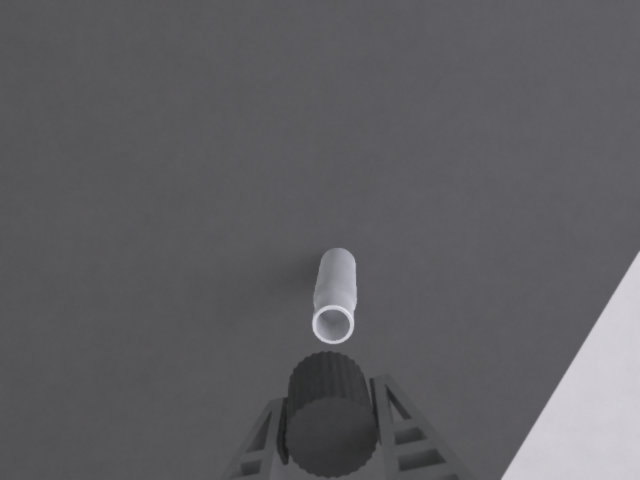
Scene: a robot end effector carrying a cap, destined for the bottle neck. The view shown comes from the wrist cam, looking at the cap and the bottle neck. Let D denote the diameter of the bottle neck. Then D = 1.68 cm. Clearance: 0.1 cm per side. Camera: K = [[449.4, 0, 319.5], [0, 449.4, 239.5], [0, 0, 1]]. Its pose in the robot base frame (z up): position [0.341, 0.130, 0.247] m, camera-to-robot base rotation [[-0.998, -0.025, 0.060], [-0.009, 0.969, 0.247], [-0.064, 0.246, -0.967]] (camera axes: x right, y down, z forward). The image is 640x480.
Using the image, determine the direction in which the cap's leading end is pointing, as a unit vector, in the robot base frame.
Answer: [0.10, 0.02, -0.99]
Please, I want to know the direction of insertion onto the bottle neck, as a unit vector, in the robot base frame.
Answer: [0.00, 0.00, -1.00]
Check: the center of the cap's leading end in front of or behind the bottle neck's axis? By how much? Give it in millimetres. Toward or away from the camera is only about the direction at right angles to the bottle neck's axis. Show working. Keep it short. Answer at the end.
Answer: Leading end at (327, 386), bottle neck at (332, 325)
Gap along the axis ≈ 40.7 mm
Pushed straight on, it lands at (332, 329)
Its miss has a component of 4.1 px away from the viewer
Scale that way ≈ 2.3 px/mm
Offset = 4.1 / 2.3 = 1.8 mm
Final answer: Behind, 1.8 mm
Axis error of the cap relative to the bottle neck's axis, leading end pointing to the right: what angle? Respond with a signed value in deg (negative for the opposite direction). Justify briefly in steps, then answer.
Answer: Leading end at (327, 386)
20 mm back along its center line: (330, 426)
If it were straight, that would be at (323, 427)
The difference has a component of 7.2 px to the right
At about 3.72 px/mm, that's 7.2 / 3.72 = 1.9 mm
Its back end leans asin(1.9 / 20) = 5° that way, so its leading end points to the left
Final answer: -5
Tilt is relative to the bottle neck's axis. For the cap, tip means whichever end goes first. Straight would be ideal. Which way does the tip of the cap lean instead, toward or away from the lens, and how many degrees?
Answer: Away from the lens, 2°
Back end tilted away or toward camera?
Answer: toward
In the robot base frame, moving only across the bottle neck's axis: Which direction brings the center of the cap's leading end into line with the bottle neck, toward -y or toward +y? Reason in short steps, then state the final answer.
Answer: Move to the right ≈ 0.2 mm, along [-1.00, 0.06, 0.00]
Move away from the viewer ≈ -1.8 mm, along [0.06, 1.00, 0.00]
y: 0.2 × 0.06 + -1.8 × 1.0 = -1.8 mm
Final answer: -y
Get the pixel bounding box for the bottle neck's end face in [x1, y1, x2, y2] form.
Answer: [311, 305, 353, 344]
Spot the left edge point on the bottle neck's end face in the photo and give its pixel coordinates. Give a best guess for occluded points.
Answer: (312, 323)
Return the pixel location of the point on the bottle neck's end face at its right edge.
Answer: (353, 327)
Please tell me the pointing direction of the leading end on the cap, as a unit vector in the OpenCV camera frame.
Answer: [-0.03, -0.22, 0.97]
